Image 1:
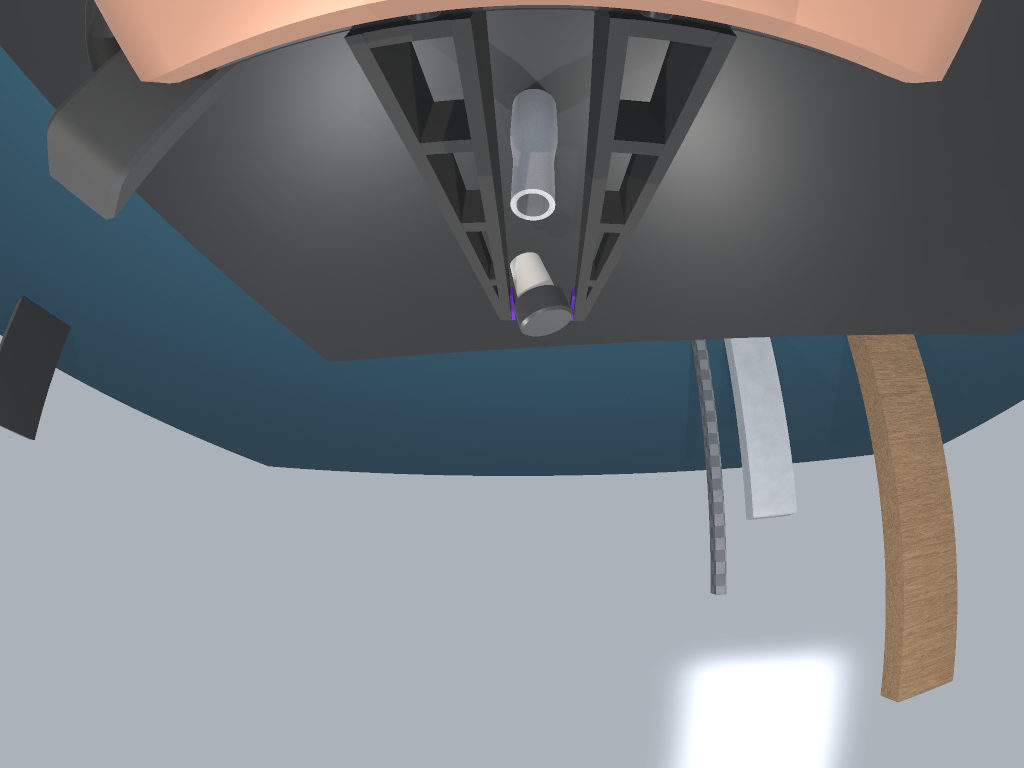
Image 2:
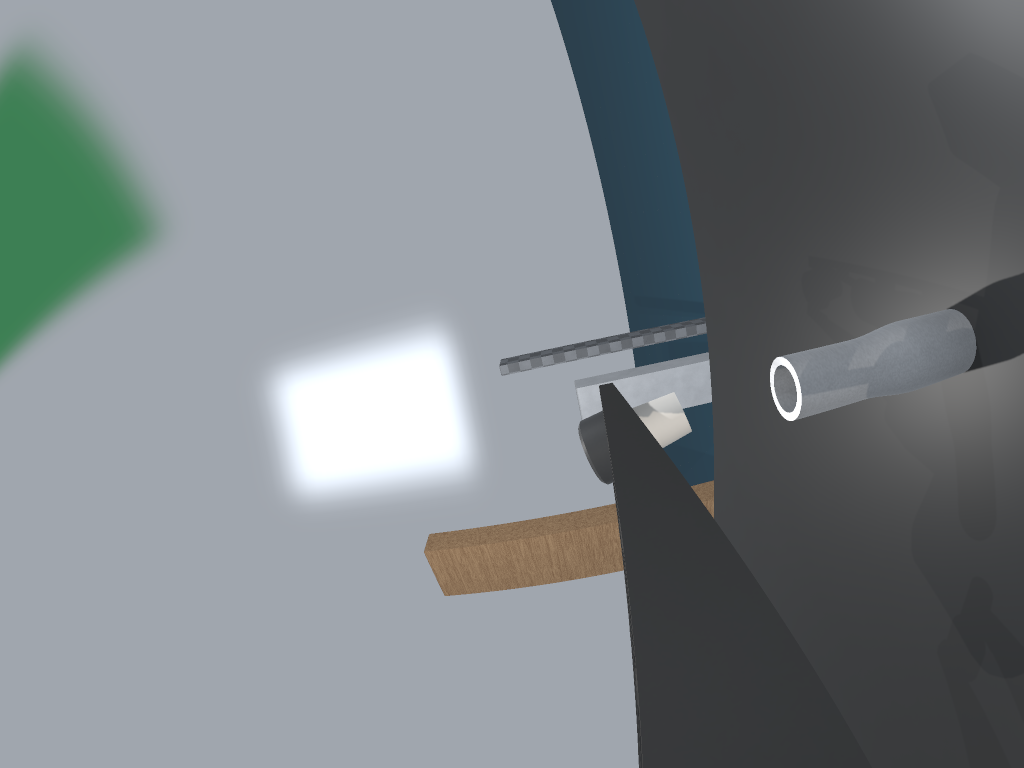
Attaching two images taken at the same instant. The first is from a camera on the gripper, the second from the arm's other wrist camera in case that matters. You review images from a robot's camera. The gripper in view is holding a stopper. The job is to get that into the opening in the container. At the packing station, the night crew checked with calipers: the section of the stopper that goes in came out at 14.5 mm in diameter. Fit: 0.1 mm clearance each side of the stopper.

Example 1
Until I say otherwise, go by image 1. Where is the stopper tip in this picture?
[525, 262]

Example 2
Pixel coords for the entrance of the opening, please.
[532, 205]

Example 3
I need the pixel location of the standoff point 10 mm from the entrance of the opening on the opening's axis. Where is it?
[532, 220]

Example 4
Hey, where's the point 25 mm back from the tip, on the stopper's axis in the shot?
[544, 314]

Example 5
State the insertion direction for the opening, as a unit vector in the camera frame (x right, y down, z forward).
[0.04, -0.92, 0.39]

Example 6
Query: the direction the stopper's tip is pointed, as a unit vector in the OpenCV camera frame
[-0.27, -0.90, 0.35]

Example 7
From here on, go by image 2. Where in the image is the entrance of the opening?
[784, 389]

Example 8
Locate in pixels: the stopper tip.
[683, 411]

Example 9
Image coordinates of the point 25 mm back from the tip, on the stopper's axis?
[604, 448]

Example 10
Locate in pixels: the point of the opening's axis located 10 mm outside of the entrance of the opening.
[757, 395]

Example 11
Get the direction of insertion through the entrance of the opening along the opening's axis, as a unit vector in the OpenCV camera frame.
[0.97, -0.20, -0.12]

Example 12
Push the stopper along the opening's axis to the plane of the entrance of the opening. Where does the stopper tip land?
[789, 385]

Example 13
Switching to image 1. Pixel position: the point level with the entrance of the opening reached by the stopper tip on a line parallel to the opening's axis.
[526, 201]

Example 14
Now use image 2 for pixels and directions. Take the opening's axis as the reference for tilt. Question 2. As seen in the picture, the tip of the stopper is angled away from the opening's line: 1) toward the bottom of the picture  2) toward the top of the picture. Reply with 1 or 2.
2

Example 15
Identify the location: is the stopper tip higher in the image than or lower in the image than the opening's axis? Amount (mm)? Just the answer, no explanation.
Higher, 1 mm

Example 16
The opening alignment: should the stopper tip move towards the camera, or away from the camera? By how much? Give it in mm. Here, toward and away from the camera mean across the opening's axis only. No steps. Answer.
Away, 3 mm

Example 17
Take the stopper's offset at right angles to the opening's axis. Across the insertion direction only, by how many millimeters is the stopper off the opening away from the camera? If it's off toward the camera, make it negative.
-3 mm

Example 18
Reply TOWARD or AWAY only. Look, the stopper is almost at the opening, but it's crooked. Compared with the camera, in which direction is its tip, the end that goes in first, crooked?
TOWARD

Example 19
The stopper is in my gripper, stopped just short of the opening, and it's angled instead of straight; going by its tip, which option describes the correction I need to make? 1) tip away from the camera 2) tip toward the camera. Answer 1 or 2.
1

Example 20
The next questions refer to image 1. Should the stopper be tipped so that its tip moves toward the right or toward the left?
Its tip should move toward the right.

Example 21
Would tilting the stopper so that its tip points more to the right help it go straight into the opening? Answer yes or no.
yes
